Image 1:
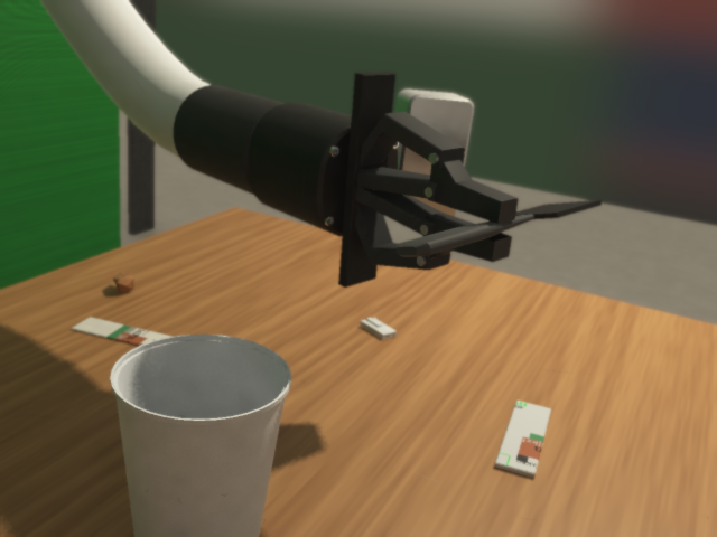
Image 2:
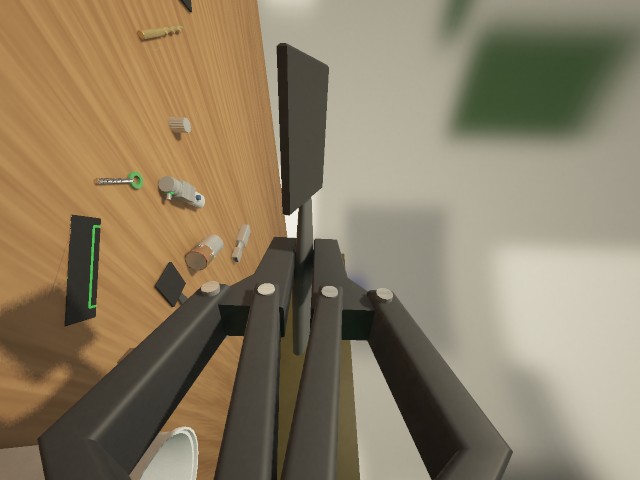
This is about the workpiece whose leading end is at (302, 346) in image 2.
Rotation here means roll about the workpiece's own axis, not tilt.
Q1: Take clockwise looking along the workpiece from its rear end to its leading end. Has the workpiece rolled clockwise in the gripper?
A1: yes
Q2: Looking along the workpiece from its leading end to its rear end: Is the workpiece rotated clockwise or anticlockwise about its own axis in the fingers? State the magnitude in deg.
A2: 19 deg anticlockwise
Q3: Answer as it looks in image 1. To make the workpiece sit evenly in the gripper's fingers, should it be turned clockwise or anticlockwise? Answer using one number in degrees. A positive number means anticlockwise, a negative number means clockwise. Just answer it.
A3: -19
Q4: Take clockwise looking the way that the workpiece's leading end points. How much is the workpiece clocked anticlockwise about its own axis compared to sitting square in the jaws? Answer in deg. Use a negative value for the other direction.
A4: -19
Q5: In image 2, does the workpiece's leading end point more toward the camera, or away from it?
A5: away
